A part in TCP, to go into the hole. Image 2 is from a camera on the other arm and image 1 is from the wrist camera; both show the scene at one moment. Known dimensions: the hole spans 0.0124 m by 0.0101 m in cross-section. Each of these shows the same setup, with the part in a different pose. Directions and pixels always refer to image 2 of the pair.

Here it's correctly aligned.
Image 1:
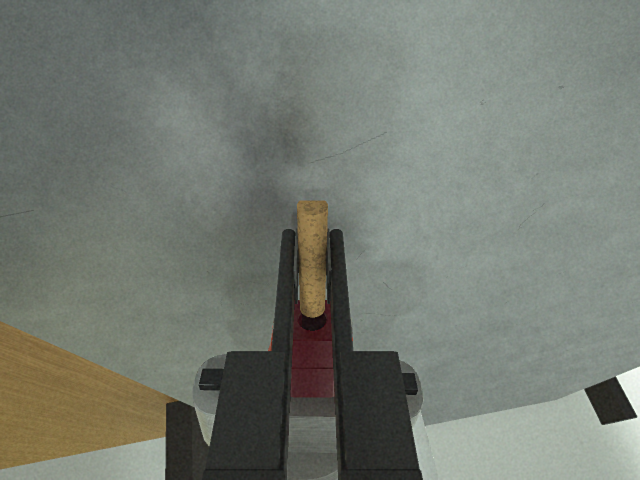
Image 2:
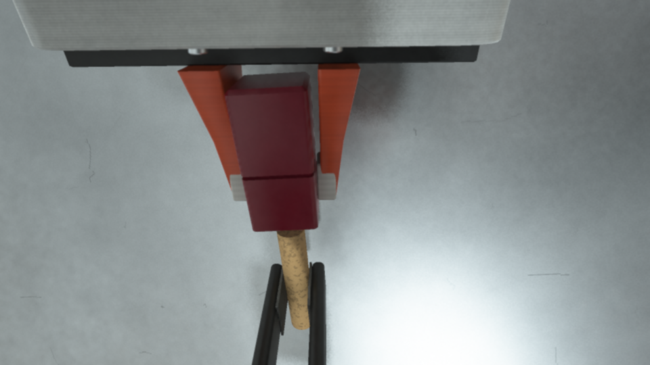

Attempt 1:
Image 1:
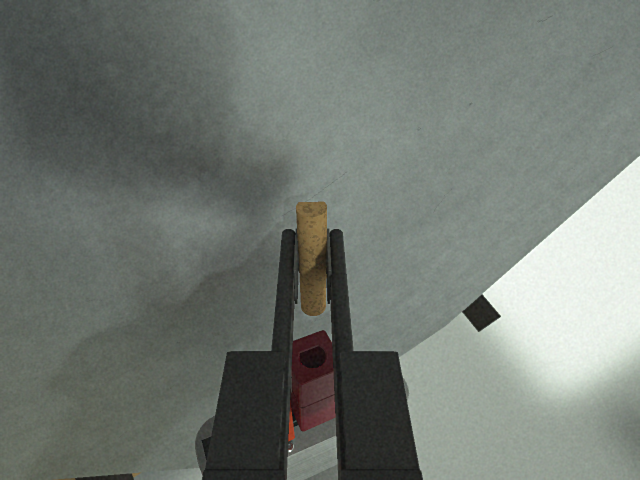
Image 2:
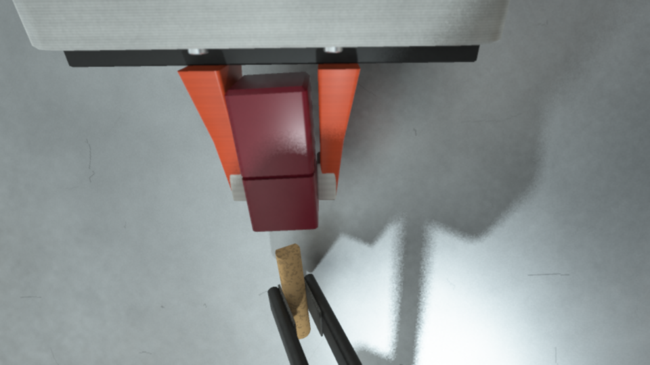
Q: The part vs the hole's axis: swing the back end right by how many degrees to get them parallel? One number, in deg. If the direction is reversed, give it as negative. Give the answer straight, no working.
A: -1

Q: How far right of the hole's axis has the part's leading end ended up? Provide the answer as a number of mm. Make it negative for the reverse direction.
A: -2.4

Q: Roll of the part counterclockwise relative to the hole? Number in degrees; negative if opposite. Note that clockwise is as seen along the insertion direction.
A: -24

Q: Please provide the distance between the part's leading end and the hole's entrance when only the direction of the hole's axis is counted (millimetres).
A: 25.5

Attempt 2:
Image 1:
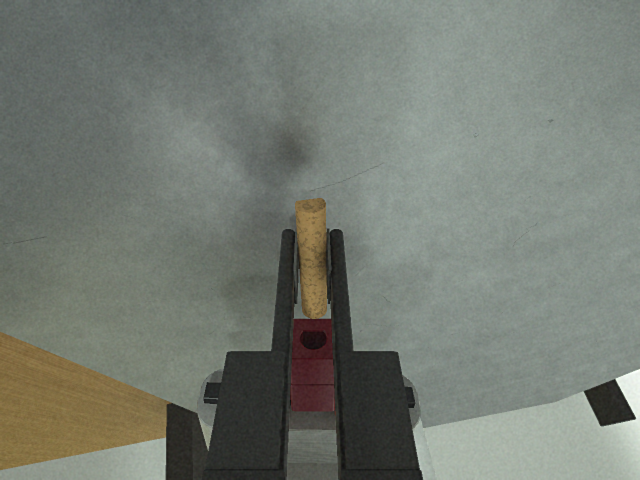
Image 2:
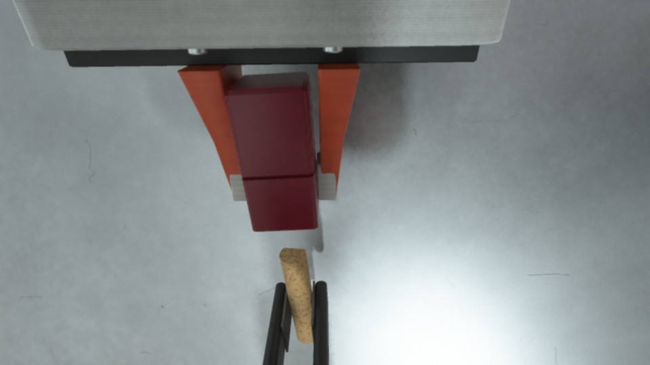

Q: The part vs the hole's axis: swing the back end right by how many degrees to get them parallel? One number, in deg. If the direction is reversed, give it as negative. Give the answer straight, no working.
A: -2

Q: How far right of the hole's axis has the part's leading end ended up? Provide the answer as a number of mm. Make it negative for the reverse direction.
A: -0.5

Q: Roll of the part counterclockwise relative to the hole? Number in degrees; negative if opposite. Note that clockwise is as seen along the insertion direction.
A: 11

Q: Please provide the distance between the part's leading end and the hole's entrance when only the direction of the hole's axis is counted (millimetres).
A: 20.4
